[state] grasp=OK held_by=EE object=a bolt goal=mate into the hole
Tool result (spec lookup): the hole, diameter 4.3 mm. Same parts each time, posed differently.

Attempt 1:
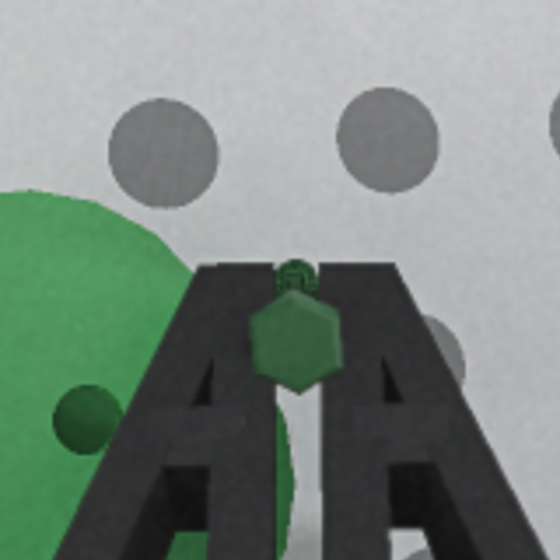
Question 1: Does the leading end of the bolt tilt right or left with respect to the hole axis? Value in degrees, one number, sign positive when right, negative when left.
13
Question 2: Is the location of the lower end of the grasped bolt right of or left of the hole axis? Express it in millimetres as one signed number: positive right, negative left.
12.9
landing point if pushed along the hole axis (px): (293, 281)
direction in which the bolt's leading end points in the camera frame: [-0.01, -0.16, 0.99]

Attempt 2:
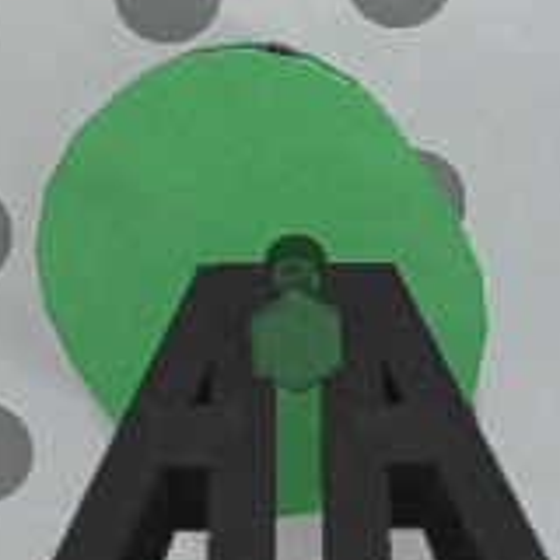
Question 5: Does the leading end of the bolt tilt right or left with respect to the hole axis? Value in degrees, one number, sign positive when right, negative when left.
0
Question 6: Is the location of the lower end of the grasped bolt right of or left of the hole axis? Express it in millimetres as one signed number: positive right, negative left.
0.0
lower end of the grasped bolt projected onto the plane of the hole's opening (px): (295, 265)
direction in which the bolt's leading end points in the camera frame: [-0.01, -0.16, 0.99]

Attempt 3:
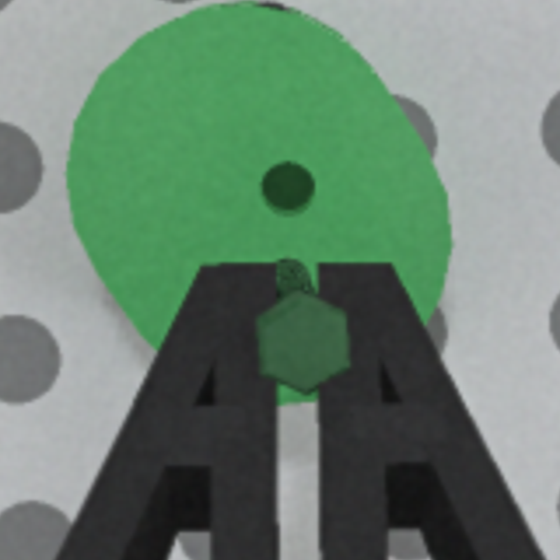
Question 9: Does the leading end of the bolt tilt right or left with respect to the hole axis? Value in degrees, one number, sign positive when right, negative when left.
-3
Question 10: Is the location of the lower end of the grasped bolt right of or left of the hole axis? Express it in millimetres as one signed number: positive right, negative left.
0.0
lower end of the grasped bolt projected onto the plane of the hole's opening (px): (288, 218)
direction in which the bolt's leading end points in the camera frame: [-0.06, -0.16, 0.98]

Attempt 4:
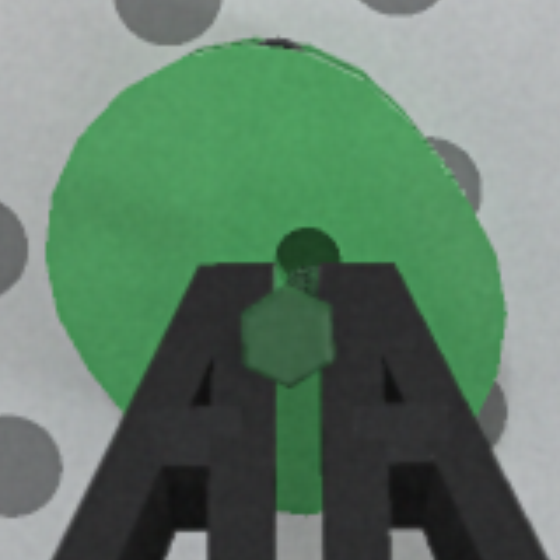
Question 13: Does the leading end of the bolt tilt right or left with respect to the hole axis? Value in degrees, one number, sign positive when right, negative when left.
3
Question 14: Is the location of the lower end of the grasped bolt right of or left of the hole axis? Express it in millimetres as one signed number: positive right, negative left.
0.2
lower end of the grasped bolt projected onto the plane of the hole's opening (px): (310, 275)
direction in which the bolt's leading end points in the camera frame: [0.07, -0.11, 0.99]

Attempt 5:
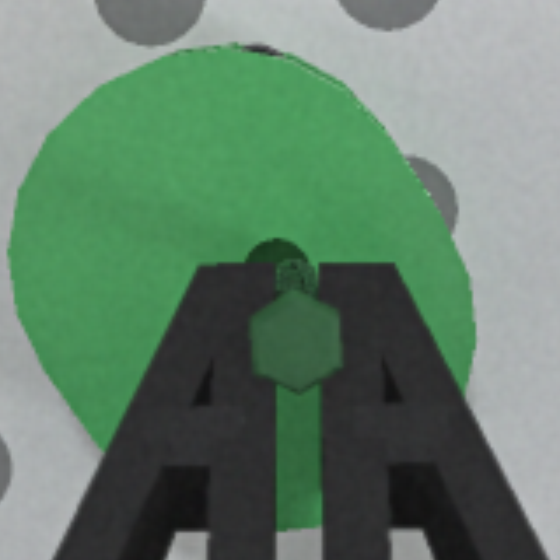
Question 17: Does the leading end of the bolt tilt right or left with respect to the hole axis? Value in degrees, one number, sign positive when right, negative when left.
-1
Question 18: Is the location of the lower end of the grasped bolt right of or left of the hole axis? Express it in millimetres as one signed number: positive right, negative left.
1.2
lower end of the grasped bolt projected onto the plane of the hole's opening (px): (296, 277)
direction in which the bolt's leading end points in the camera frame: [-0.01, -0.16, 0.99]

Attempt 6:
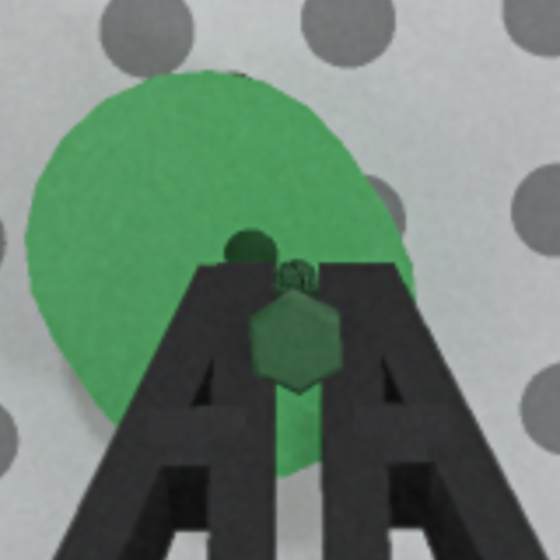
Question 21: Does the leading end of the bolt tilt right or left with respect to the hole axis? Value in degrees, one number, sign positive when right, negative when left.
0
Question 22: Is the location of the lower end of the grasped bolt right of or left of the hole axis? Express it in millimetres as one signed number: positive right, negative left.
3.5
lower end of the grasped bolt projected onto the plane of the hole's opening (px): (295, 255)
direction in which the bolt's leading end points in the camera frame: [-0.01, -0.16, 0.99]

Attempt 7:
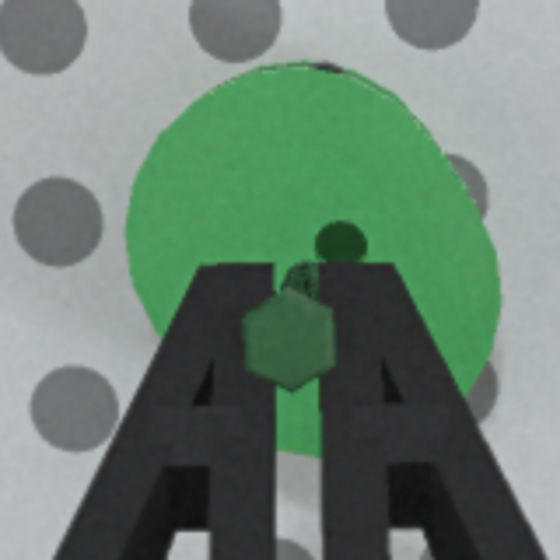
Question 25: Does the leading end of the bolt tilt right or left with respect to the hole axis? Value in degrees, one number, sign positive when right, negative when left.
1
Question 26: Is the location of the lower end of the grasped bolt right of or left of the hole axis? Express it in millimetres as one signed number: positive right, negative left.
-1.8
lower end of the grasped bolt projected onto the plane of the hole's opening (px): (318, 222)
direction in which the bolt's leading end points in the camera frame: [0.05, -0.14, 0.99]

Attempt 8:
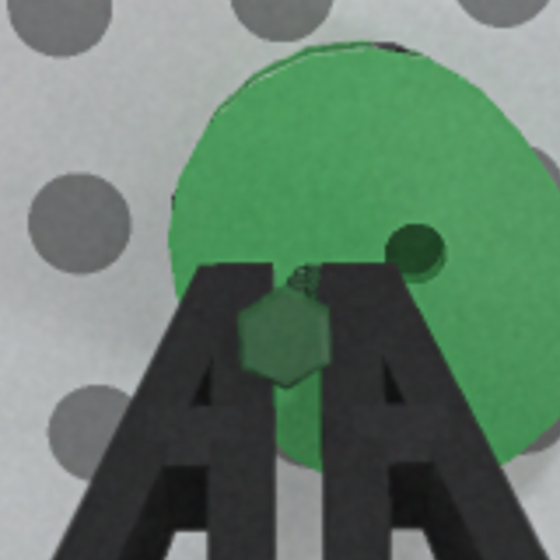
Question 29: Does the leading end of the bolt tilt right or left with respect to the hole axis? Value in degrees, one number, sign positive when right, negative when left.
5
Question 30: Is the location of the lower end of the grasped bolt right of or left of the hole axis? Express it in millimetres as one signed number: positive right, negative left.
-7.4
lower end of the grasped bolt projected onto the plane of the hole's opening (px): (309, 256)
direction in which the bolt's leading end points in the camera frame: [0.08, -0.12, 0.99]
